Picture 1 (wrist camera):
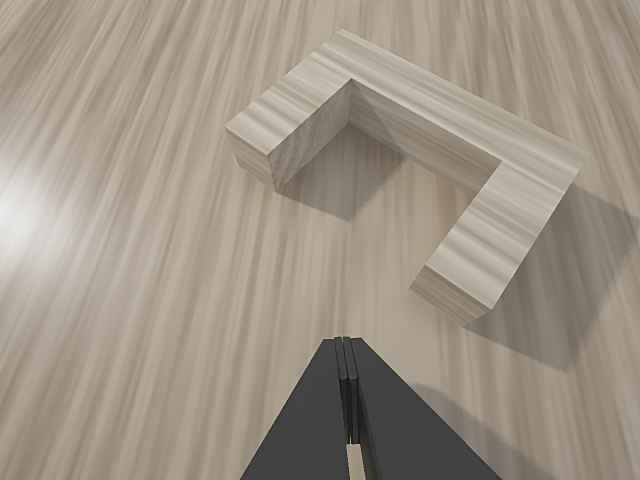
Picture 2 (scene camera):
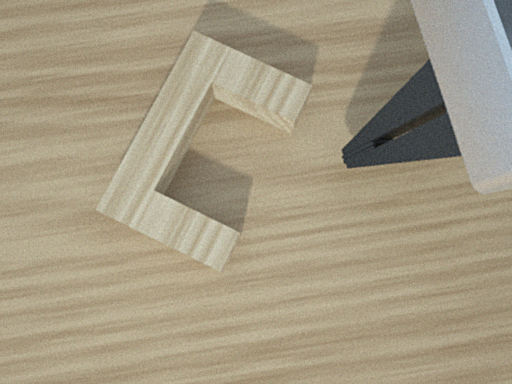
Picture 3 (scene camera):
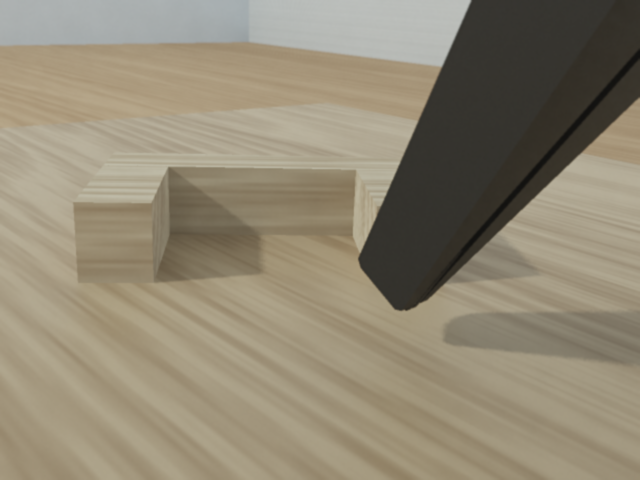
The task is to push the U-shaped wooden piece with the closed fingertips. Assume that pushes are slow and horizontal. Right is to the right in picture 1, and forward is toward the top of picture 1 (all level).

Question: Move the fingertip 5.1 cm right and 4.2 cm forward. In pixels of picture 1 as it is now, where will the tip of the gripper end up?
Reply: (496, 226)

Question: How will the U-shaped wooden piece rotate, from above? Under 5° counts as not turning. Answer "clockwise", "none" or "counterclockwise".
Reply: counterclockwise
